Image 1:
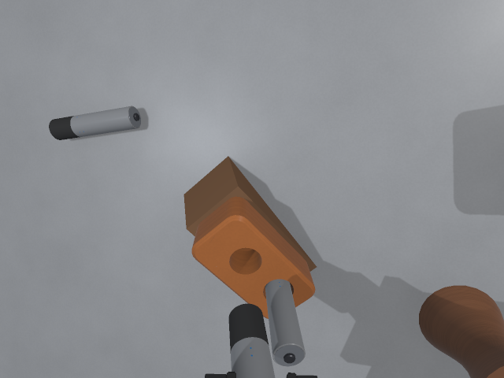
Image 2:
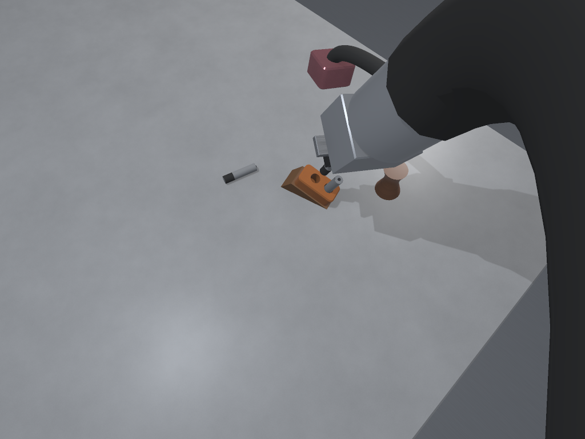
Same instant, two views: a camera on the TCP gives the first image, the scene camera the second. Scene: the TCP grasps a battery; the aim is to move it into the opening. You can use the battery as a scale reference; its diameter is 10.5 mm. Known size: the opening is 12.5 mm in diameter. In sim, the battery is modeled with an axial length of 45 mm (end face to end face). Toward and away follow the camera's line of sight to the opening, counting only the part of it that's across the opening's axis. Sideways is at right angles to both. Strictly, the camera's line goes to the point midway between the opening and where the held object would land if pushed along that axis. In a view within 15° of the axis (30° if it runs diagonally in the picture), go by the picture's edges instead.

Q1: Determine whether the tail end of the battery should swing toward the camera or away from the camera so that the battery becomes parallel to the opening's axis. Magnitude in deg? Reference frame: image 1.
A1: Away, 3°

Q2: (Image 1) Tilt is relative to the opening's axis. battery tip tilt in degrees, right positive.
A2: -4

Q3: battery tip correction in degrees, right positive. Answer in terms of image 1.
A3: 4

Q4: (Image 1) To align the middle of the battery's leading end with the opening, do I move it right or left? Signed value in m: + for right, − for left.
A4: 0.0004

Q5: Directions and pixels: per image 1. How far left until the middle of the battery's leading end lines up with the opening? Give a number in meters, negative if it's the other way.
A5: -0.0004

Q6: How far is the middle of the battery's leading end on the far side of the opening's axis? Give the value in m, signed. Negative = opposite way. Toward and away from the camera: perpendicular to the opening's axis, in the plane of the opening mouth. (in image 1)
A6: 0.0014

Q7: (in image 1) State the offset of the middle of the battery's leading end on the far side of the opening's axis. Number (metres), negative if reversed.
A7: 0.0014
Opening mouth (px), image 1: [245, 261]
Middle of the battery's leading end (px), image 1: [245, 316]
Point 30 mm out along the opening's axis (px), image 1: [247, 325]
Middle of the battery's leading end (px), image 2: [323, 171]
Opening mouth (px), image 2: [315, 178]
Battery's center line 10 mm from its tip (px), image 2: [327, 167]
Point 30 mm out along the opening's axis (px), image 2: [325, 168]
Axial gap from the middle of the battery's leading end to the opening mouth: 0.0251 m
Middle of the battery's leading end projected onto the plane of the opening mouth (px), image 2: [315, 179]
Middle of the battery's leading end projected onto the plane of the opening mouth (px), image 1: [244, 264]

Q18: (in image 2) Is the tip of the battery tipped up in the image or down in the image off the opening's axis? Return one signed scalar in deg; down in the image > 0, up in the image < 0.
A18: 0
